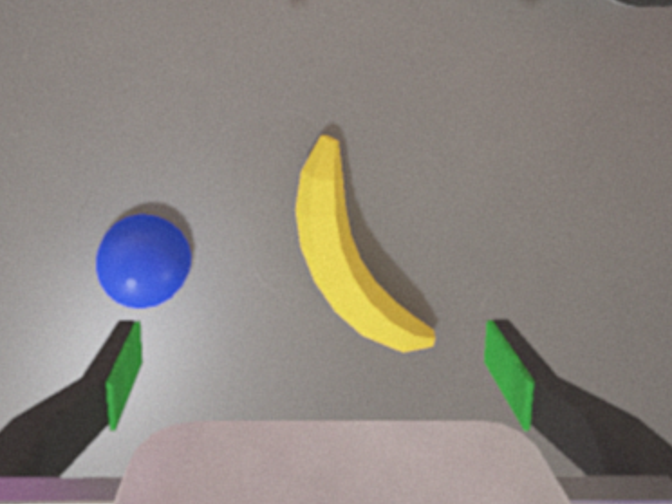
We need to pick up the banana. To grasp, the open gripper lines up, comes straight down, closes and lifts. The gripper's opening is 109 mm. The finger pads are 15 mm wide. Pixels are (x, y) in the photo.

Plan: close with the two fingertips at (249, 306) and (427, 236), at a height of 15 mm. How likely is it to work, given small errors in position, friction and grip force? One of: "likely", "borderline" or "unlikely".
borderline
